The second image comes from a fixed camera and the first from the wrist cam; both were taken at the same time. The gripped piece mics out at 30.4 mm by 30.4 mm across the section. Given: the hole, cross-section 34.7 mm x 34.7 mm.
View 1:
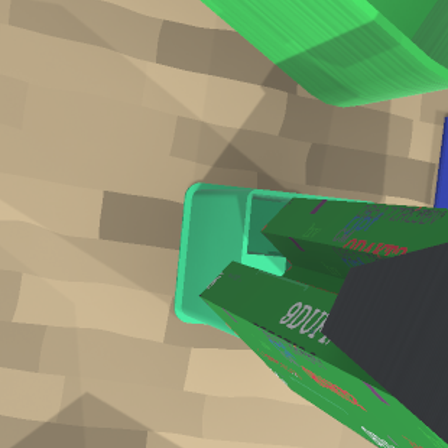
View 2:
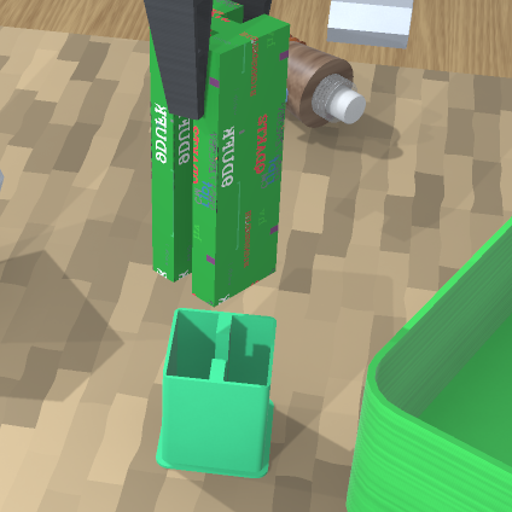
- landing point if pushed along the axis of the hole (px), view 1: (254, 283)
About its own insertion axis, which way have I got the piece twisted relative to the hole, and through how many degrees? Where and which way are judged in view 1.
Clockwise, through 39 degrees.
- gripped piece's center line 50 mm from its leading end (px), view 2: (216, 145)
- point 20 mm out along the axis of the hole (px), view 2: (223, 303)
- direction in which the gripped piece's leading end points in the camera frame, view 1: [-0.23, 0.00, 0.97]
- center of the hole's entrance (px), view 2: (221, 346)
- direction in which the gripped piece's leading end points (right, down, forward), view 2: [0.03, 0.81, 0.59]
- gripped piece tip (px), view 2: (214, 270)
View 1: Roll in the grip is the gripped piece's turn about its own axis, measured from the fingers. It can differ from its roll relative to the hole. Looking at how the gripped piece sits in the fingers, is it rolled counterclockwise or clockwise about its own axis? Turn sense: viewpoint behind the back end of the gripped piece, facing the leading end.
clockwise
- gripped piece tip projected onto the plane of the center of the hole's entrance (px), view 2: (211, 317)
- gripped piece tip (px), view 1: (291, 293)
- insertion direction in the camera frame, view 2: [0.01, 0.76, 0.64]
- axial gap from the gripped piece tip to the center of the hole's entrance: 22.1 mm
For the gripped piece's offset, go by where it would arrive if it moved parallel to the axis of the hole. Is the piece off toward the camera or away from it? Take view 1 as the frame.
toward
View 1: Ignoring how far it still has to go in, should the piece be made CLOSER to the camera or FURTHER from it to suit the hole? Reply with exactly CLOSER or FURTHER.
FURTHER
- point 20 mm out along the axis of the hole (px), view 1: (347, 276)
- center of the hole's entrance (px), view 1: (309, 268)
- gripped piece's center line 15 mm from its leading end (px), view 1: (317, 303)
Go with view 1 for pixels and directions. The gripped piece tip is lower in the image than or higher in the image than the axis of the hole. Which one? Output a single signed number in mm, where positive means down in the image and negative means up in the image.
+6.6
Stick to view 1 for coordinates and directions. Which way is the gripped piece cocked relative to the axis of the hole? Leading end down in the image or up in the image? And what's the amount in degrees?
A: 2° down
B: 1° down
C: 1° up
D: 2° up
D
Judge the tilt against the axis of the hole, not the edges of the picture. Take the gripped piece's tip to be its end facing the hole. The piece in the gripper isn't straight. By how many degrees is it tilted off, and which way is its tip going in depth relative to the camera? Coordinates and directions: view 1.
4°, tip away from the camera
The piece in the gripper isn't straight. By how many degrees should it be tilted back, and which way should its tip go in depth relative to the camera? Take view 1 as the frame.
4°, tip toward the camera
